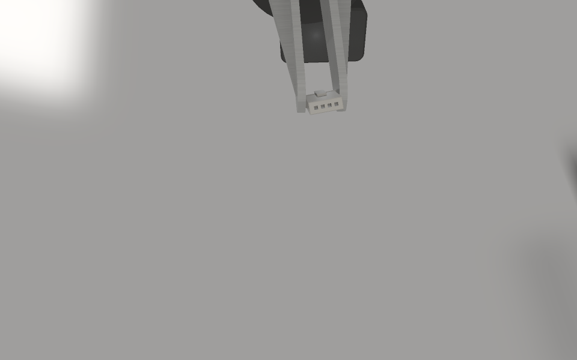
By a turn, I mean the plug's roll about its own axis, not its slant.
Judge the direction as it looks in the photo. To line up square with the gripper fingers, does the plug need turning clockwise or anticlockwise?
clockwise
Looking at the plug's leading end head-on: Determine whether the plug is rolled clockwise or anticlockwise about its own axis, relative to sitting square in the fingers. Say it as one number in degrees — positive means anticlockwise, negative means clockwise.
+9
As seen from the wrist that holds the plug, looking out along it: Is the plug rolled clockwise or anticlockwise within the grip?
clockwise
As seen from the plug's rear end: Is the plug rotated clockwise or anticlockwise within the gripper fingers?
clockwise
